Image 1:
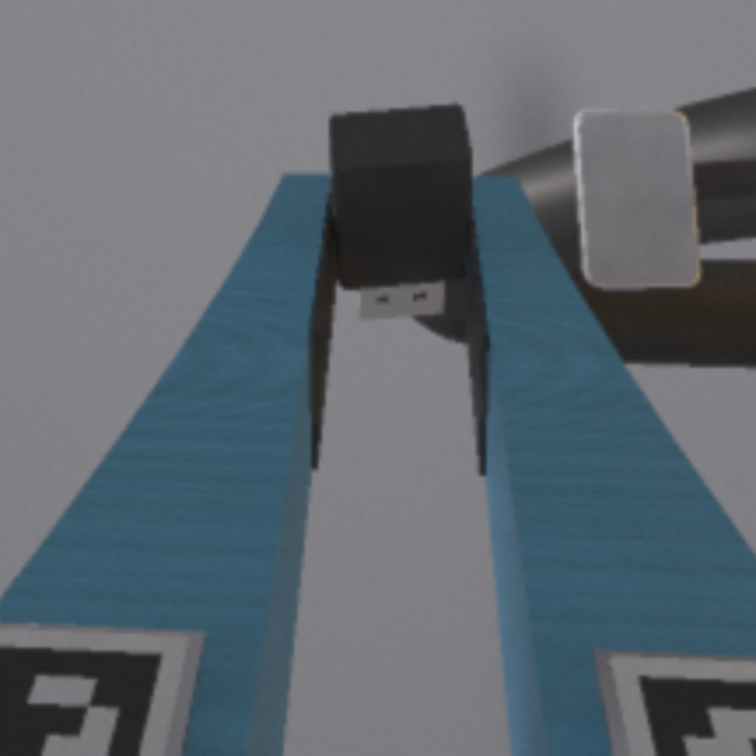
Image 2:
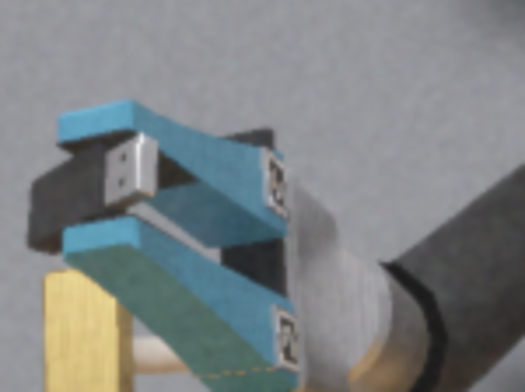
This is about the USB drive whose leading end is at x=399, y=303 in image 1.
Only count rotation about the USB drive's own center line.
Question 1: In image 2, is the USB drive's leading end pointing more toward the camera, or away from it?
toward
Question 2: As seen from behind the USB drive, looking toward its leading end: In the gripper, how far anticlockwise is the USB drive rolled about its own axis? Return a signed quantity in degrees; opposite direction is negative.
7.0
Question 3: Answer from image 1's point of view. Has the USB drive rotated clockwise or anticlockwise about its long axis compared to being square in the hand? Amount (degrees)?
anticlockwise, 7.0°
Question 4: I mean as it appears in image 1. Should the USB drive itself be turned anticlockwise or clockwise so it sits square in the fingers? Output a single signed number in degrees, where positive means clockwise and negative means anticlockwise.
7.0
